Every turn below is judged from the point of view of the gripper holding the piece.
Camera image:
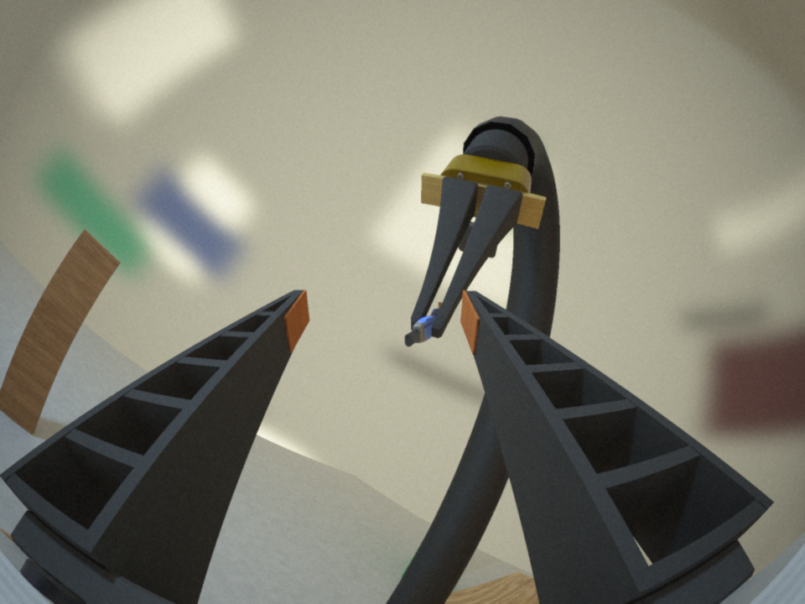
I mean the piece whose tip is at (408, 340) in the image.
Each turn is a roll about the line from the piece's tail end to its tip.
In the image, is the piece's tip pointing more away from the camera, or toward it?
Toward
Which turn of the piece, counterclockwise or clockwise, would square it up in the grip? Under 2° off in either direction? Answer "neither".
Counterclockwise
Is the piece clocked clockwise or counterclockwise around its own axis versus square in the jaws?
Clockwise
